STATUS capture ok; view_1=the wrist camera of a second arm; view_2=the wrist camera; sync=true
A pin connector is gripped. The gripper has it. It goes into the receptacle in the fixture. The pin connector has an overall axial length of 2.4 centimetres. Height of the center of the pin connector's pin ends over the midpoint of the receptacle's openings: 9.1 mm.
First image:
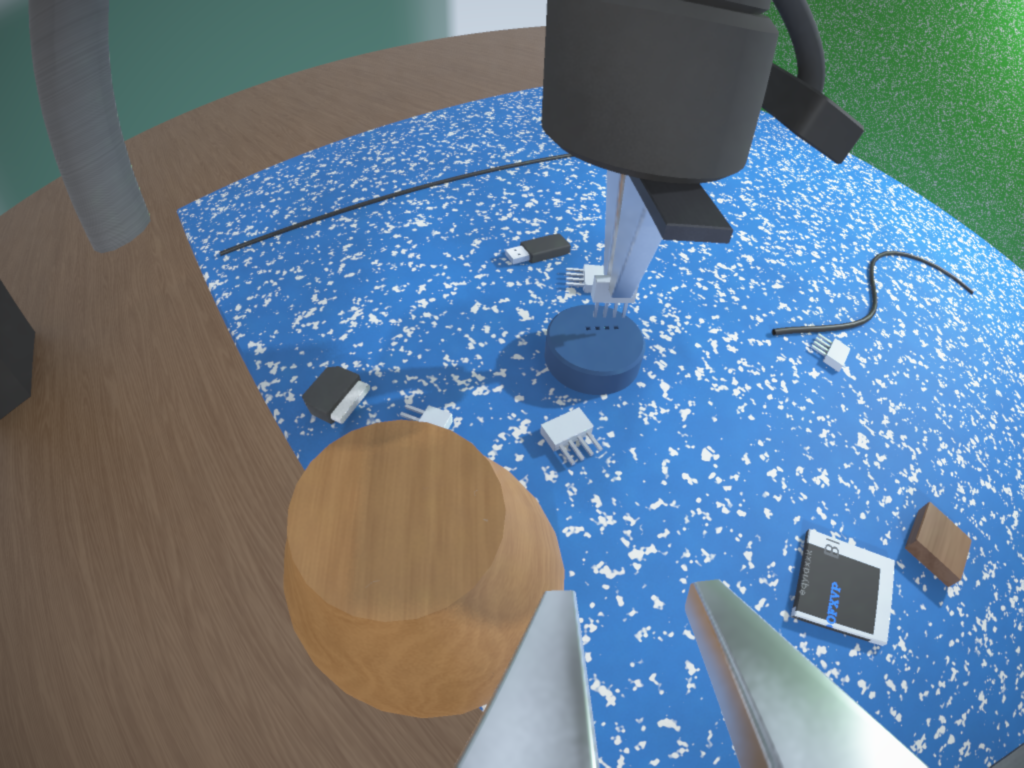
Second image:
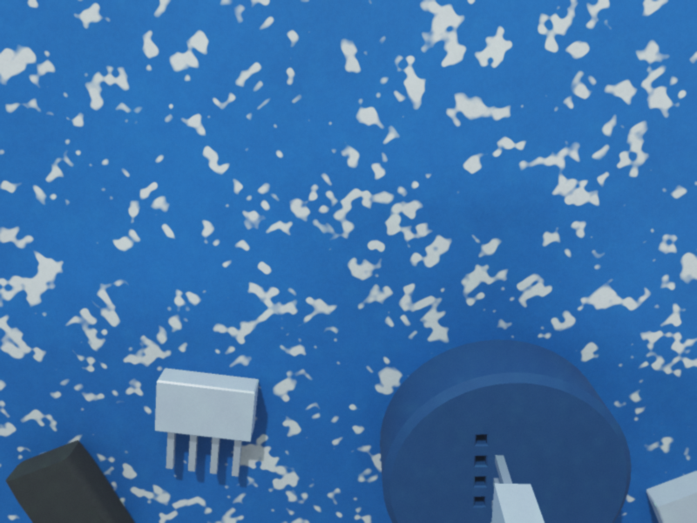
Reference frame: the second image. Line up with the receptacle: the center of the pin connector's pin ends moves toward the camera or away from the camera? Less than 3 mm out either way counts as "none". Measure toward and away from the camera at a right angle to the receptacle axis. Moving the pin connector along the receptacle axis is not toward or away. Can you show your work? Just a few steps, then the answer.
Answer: The second image: leading end at [496, 492], receptacle at [480, 471]
The first image: leading end at [609, 316], receptacle at [602, 327]
Let g be the gap along the axis, d the offset away from the second image's camera, and s the offset to the right in the second image
s ≈ 1.8 mm
In the second image it looks 4.4 mm out along the axis: 0.62 g + 0.78 d - 0.01 s = 4.4
In the first image it looks 6.4 mm out along the axis: 0.74 g - 0.39 d - 0.54 s = 6.4
Solving: g = 9.1 mm, d = -1.6 mm
Answer: none

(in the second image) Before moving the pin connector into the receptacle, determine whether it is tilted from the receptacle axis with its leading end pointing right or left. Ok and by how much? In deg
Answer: Right, 2°

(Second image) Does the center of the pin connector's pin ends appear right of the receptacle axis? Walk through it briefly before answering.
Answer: Leading end at [496, 492], receptacle at [480, 471]
Gap along the axis ≈ 9.1 mm
Pushed straight in, it lands at [487, 463]
Its miss has a component of 8.7 px right
Scale that way ≈ 4.86 px/mm
Offset = 8.7 / 4.86 = 1.8 mm
Answer: Yes

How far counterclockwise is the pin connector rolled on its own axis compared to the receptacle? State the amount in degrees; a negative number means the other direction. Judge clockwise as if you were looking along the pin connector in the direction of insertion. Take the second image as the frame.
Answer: -2

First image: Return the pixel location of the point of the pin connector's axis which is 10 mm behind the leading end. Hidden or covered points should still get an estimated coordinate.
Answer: [612, 301]

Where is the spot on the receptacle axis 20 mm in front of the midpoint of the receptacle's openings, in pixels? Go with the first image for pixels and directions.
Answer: [607, 298]

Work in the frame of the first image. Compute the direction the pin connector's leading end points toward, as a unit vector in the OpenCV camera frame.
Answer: [-0.03, 0.67, 0.74]

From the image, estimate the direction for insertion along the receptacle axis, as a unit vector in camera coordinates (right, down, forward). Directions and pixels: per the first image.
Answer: [-0.02, 0.64, 0.77]

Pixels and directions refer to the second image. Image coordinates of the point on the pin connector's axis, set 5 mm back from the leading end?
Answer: [501, 510]

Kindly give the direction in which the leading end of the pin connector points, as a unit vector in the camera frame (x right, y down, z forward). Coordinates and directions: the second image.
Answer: [0.04, -0.30, 0.95]

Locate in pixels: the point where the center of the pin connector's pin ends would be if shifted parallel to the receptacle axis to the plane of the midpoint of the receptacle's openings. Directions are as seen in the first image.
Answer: [606, 329]
